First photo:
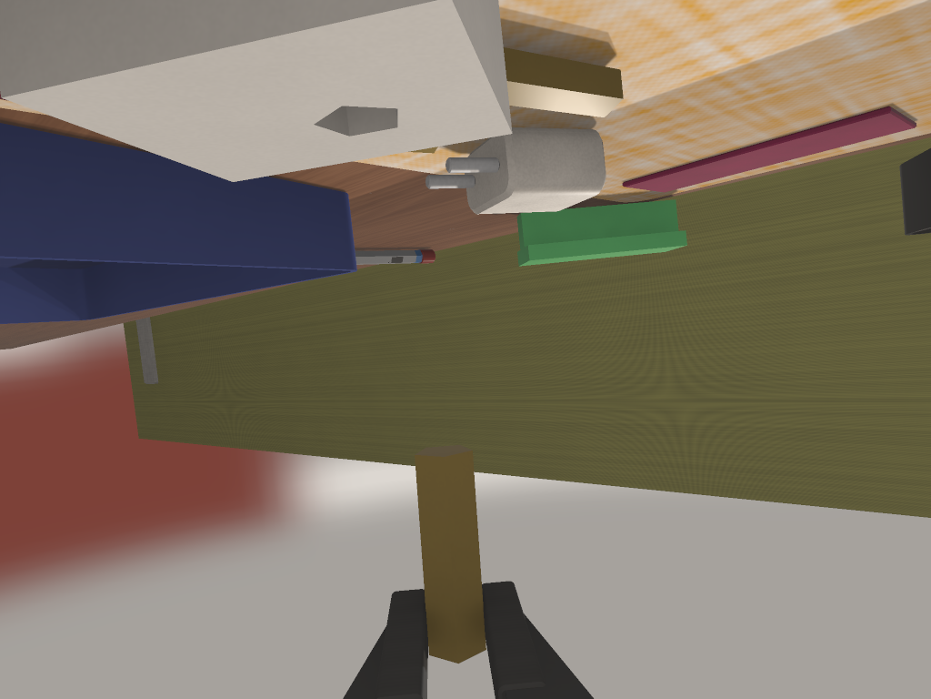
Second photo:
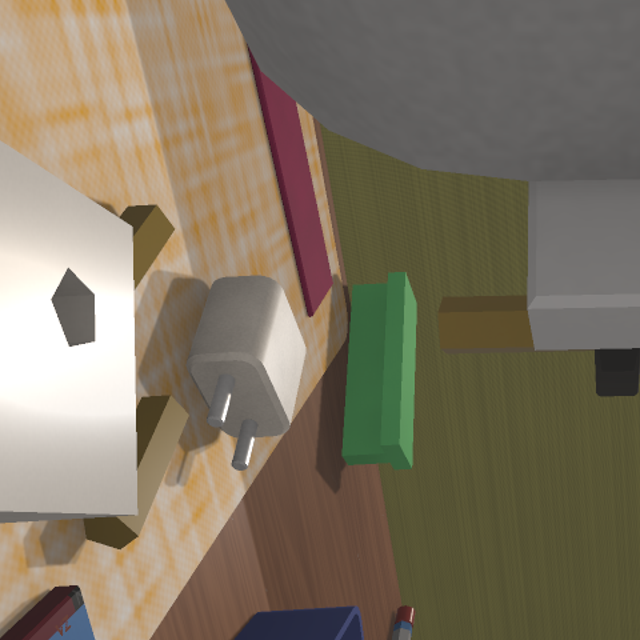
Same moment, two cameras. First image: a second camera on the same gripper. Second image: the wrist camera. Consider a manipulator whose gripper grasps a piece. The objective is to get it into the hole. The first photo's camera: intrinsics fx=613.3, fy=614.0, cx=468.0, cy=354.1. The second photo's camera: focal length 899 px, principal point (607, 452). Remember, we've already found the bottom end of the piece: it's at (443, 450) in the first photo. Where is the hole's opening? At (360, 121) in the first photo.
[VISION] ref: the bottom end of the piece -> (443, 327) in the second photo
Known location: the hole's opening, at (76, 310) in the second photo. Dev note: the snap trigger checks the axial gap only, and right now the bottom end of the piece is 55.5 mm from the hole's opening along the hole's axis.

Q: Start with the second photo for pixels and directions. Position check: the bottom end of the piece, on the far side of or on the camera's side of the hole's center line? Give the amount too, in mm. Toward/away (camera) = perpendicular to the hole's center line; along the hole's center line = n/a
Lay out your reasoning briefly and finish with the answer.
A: The second photo: leading end at (443, 327), hole at (76, 310)
The first photo: leading end at (443, 450), hole at (360, 121)
Let g be the gap along the axis, d the offset away from the second photo's camera, and s the offset downward in the second photo
s ≈ 6.5 mm
In the second photo it looks 60.8 mm out along the axis: 0.88 g + 0.48 d - 0.01 s = 60.8
In the first photo it looks 8.6 mm across the axis (right is positive): 0.55 d - 0.83 s = 8.6
Solving: g = 55.3 mm, d = 25.4 mm
Final answer: Far side, 25.4 mm

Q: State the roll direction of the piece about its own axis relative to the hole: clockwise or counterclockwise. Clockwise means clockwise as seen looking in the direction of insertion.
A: Clockwise

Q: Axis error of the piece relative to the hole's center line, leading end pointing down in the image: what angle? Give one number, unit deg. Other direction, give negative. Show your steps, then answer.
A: Leading end at (443, 327)
10 mm back along its center line: (494, 326)
If it were straight, that would be at (494, 324)
The difference has a component of 1.8 px down in the image
At about 5.22 px/mm, that's 1.8 / 5.22 = 0.3 mm
Its rear end leans asin(0.3 / 10) = 2° that way, so its leading end points up in the image
Final answer: -2
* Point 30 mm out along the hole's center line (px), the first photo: (383, 322)
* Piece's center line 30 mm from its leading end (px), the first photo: (454, 602)
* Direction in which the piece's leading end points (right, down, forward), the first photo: [-0.07, -1.00, -0.04]
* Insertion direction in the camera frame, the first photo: [-0.11, -0.99, -0.04]
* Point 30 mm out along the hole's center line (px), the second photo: (260, 299)
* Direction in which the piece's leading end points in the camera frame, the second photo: [-1.00, 0.02, 0.00]
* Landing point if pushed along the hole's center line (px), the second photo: (154, 343)
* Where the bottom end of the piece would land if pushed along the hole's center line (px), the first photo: (411, 163)

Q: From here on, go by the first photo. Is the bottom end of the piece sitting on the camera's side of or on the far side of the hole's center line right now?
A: Far side

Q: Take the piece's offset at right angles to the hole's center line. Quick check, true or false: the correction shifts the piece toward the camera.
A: True

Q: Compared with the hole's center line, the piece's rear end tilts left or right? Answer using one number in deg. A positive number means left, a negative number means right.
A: 2

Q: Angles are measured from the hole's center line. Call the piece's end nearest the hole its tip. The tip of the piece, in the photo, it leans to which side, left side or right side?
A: right
